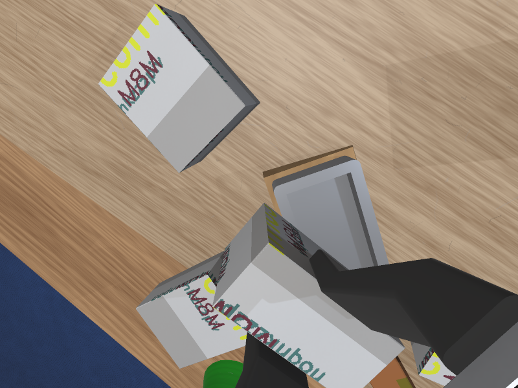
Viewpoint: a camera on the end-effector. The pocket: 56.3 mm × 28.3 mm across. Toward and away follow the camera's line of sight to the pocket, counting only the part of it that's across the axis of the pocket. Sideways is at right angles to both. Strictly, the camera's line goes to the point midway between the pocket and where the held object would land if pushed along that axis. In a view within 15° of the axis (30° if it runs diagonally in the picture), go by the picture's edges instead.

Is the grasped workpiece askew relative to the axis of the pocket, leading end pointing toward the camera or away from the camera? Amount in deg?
0.0°
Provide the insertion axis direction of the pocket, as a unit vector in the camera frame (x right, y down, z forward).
[0.00, -0.23, 0.97]
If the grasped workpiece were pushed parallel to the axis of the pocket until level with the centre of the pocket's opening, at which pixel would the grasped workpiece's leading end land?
(292, 259)
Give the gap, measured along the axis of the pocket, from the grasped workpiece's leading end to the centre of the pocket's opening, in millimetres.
4.0 mm
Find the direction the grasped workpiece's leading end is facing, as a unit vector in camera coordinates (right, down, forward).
[0.00, -0.23, 0.97]
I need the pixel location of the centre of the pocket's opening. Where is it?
(337, 242)
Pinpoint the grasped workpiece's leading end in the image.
(293, 263)
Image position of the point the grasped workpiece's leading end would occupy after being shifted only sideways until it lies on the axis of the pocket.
(339, 246)
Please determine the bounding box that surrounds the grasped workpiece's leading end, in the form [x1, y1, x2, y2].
[225, 202, 359, 319]
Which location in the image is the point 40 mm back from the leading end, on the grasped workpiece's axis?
(307, 318)
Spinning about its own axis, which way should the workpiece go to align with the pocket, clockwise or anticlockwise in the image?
It should go clockwise.
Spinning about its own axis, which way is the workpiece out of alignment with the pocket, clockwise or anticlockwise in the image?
It's out anticlockwise.
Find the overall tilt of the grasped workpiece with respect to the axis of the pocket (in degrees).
0.0°
